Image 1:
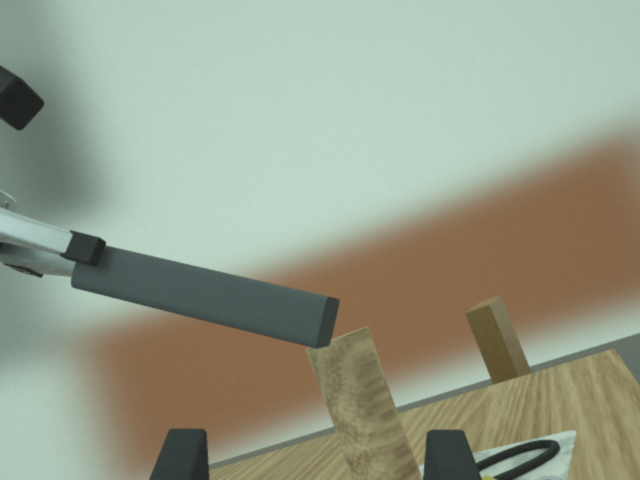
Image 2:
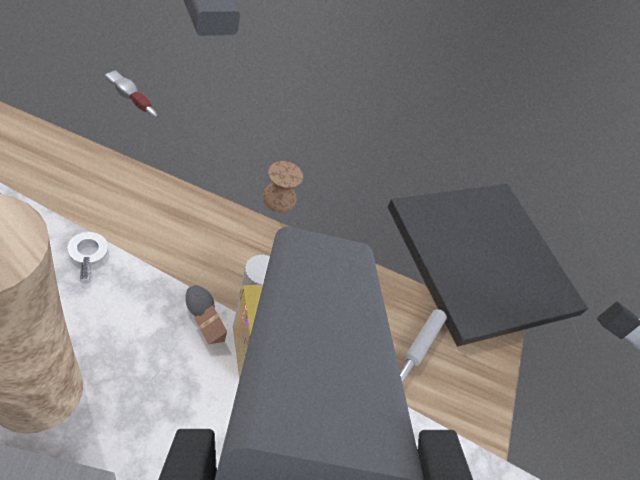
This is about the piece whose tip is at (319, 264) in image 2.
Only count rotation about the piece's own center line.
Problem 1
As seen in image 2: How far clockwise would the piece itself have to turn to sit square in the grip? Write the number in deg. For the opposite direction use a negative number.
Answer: -13

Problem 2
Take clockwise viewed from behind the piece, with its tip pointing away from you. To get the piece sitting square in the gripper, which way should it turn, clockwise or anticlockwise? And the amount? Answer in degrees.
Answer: anticlockwise, 13°

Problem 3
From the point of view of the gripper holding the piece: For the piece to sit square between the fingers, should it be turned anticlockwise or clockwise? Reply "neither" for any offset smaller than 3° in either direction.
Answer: anticlockwise

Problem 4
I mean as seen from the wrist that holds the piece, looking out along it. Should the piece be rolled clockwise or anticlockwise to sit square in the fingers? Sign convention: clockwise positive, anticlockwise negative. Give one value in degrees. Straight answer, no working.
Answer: -13
